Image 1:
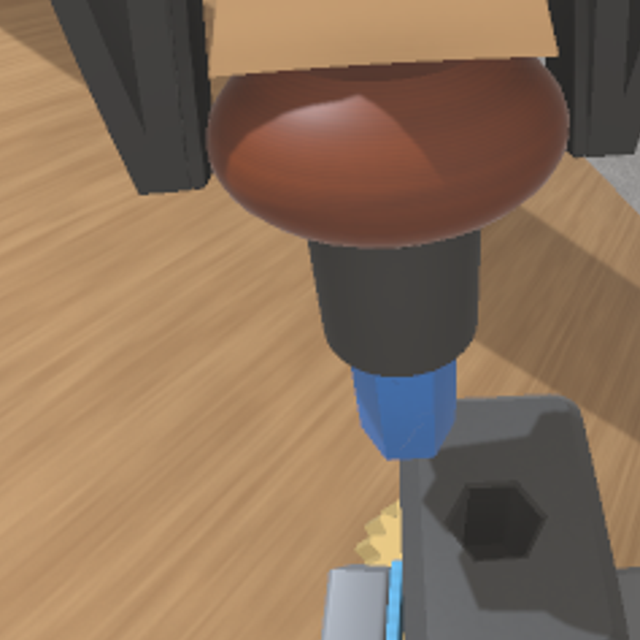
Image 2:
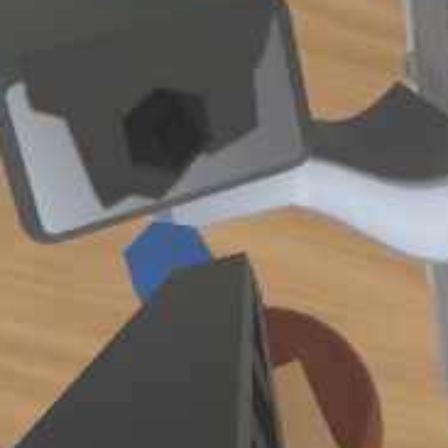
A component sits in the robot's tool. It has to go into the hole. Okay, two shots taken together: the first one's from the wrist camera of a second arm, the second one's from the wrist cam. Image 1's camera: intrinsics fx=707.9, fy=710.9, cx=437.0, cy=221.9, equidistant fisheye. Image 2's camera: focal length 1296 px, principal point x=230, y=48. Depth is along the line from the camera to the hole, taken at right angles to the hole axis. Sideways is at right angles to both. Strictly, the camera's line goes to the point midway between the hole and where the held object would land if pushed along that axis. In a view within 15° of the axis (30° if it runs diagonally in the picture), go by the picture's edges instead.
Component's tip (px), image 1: x=408, y=426
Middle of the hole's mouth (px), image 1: x=496, y=519
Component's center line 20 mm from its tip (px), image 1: x=397, y=283
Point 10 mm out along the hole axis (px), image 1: x=504, y=473
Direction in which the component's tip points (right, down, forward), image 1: [0.01, 0.77, 0.64]
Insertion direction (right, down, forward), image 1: [-0.02, 0.78, 0.63]
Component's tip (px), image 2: x=163, y=256
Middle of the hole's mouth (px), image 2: x=167, y=131
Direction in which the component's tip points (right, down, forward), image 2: [-0.29, -0.29, 0.91]
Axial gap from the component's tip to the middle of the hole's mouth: 0.0113 m
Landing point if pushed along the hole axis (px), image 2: x=142, y=216
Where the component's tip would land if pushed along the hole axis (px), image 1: x=409, y=482

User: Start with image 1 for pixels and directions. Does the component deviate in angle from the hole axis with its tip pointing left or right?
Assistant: Right

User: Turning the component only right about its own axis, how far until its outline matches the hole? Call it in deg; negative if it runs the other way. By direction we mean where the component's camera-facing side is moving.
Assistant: -1.6

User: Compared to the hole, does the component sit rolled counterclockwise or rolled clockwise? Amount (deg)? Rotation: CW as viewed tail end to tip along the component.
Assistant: 1.6° counterclockwise

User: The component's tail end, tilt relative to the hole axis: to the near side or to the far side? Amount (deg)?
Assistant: 1.2° to the near side

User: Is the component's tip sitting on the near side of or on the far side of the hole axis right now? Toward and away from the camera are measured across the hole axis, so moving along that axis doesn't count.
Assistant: Far side

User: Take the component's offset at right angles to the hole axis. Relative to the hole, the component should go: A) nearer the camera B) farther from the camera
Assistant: A
